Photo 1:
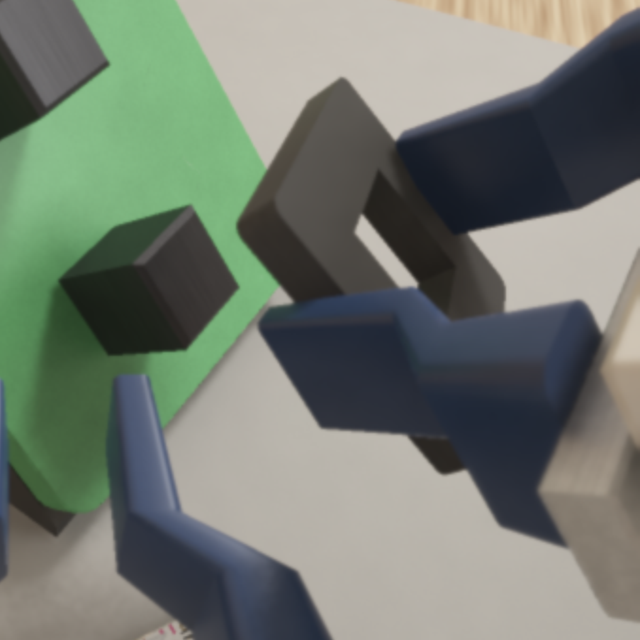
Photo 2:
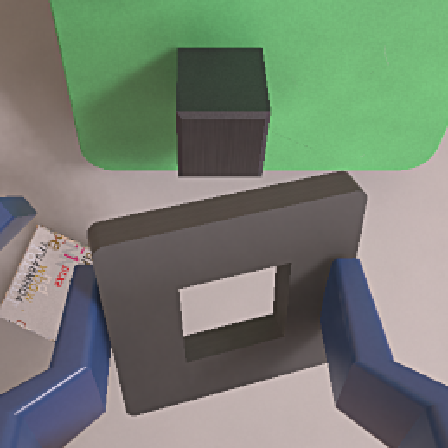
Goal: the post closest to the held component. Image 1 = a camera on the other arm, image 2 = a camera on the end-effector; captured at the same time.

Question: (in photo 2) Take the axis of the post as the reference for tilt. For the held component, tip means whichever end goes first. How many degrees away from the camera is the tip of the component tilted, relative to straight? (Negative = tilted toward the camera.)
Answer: 11°
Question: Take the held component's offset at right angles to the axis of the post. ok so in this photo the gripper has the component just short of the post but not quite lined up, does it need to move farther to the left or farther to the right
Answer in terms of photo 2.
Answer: farther to the right
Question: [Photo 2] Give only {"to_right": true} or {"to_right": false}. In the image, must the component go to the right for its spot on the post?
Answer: {"to_right": true}
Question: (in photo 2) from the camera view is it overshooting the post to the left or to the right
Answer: to the left
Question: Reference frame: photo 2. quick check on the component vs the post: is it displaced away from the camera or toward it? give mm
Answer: away from the camera, 4.9 mm
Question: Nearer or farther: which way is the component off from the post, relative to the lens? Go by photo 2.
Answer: Farther
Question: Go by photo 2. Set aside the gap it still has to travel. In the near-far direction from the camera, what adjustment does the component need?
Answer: Move it nearer the camera.
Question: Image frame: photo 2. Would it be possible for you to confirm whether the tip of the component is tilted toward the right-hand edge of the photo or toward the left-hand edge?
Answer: It is tilted toward the left-hand edge.
